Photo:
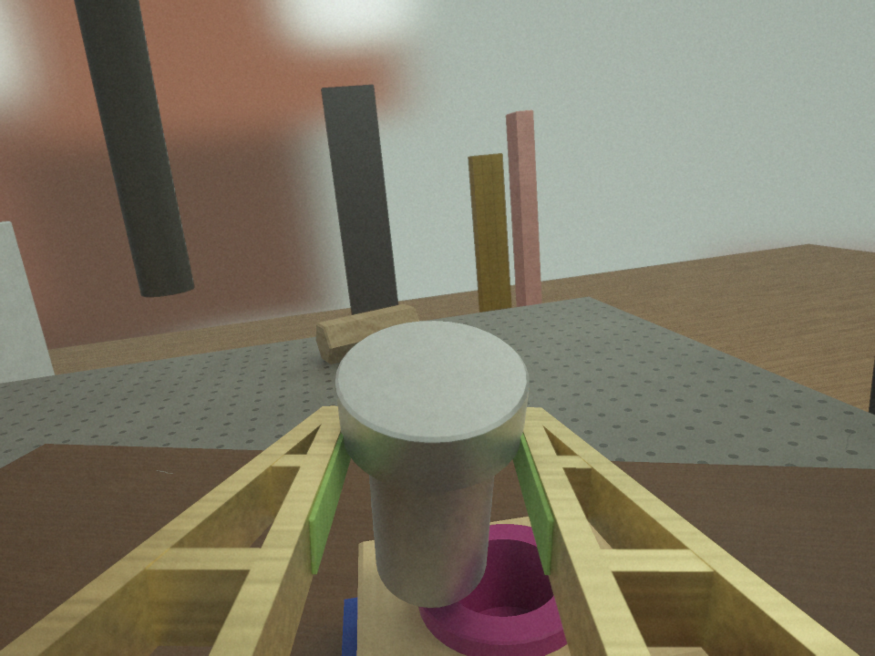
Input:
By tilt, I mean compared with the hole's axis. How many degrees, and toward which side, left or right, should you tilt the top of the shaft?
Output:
5 degrees, left
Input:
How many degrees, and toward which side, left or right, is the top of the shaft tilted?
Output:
5 degrees, right
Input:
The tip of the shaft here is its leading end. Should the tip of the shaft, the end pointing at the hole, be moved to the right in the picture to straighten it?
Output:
Yes
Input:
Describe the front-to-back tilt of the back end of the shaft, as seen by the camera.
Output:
Leaning toward the camera
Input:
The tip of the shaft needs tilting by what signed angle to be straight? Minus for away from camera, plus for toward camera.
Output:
+18°
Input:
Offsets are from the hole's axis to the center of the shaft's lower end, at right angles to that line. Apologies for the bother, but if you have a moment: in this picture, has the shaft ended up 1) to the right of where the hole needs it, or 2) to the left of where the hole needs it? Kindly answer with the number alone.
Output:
2
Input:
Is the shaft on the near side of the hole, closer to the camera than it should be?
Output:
Yes
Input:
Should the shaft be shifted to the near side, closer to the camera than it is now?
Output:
No
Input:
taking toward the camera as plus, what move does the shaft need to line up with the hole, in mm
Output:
-2.1 mm
